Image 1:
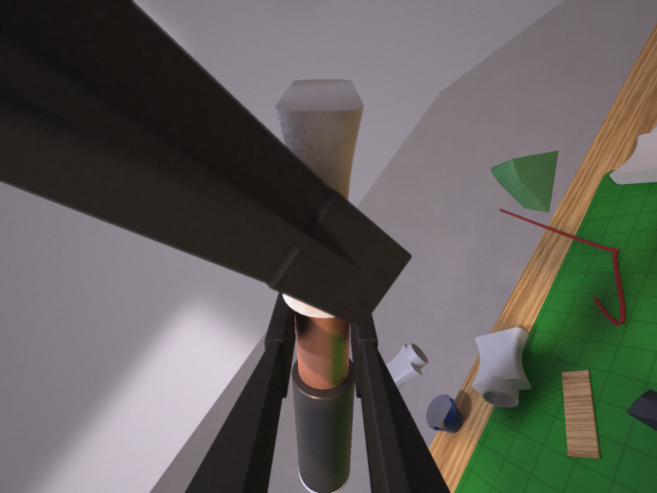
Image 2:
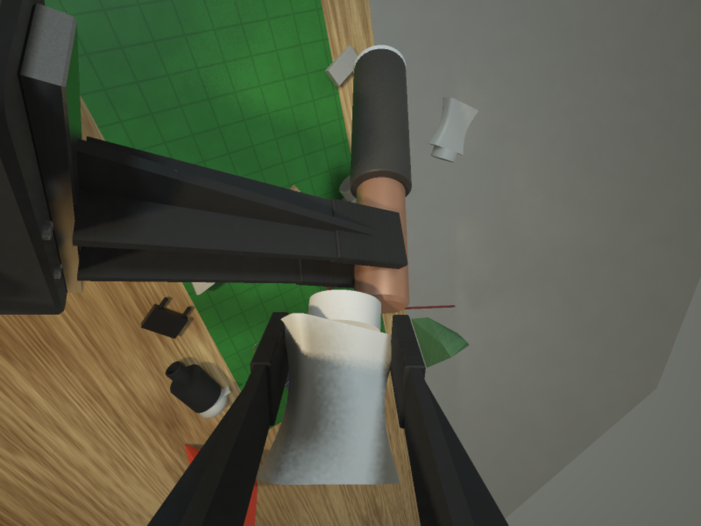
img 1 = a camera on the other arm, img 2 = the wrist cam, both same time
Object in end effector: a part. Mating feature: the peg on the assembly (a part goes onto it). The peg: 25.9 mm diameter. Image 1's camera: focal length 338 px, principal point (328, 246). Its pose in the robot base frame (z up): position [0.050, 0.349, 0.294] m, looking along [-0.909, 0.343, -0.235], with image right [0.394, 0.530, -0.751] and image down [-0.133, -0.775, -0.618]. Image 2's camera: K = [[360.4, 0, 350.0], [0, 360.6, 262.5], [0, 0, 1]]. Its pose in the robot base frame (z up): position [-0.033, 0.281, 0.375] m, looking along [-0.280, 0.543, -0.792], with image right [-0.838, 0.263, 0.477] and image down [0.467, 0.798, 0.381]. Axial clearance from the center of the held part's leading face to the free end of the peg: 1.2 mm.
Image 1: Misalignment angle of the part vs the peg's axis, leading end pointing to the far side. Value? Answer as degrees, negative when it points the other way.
3
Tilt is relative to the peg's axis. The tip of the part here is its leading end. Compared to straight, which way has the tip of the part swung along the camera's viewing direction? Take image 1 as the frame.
Away from the camera
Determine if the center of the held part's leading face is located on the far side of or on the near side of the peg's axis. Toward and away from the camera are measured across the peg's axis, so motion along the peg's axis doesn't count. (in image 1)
near side
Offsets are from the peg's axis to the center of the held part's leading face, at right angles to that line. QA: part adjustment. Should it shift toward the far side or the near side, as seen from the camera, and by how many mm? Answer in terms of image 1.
Far side, 19 mm
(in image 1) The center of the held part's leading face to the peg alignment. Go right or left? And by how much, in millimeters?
1 mm left
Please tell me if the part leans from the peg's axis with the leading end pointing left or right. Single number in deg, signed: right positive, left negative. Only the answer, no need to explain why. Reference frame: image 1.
1
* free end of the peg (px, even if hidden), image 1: (322, 263)
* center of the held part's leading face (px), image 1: (324, 288)
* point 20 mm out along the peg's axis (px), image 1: (322, 220)
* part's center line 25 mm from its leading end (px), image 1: (323, 229)
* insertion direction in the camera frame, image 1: [0.00, 0.87, 0.49]
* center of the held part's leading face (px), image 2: (345, 302)
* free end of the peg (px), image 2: (381, 307)
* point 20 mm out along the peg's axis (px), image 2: (382, 351)
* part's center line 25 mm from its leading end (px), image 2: (341, 360)
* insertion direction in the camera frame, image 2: [0.03, -0.92, 0.40]
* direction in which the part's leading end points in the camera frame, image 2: [0.06, -0.90, 0.43]
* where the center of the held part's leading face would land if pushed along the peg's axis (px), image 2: (345, 300)
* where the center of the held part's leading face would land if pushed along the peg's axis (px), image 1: (324, 290)
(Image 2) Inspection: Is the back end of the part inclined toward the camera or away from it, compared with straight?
The back end is inclined 2° toward the camera.
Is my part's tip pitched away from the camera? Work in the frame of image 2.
Yes.
